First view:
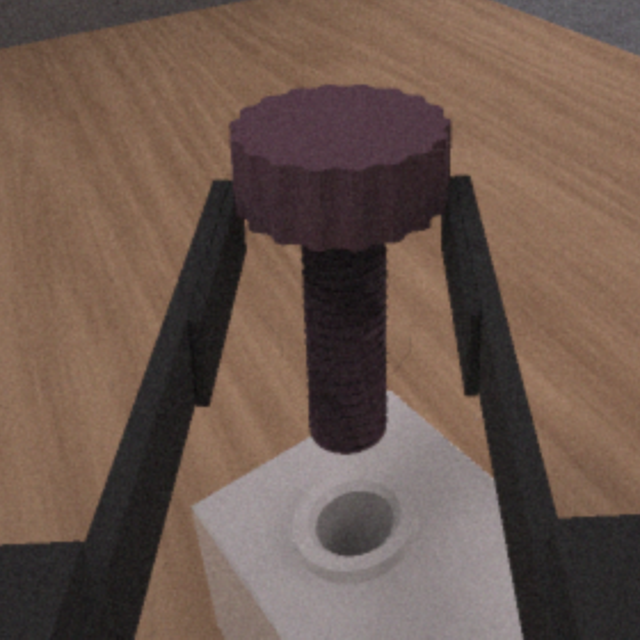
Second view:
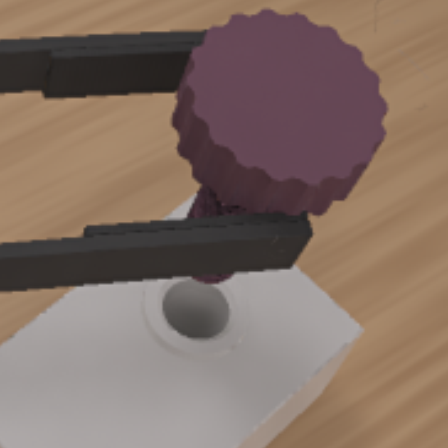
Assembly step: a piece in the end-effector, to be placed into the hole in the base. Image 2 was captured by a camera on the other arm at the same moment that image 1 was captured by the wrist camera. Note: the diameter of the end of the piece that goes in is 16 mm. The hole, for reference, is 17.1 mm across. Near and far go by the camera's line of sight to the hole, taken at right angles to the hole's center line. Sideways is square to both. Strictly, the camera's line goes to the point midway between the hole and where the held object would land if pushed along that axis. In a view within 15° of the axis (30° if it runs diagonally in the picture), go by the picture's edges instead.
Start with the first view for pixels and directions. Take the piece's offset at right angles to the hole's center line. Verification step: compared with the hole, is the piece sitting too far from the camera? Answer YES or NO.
NO
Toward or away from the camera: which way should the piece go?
Away from the camera
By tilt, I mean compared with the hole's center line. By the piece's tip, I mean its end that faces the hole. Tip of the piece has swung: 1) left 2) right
1
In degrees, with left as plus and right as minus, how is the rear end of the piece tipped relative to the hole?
-5.1°
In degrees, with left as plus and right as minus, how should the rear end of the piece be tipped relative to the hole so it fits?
+5.1°
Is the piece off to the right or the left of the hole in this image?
The right
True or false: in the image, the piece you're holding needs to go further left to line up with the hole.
True
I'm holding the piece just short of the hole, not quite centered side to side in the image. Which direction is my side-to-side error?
Rightward.
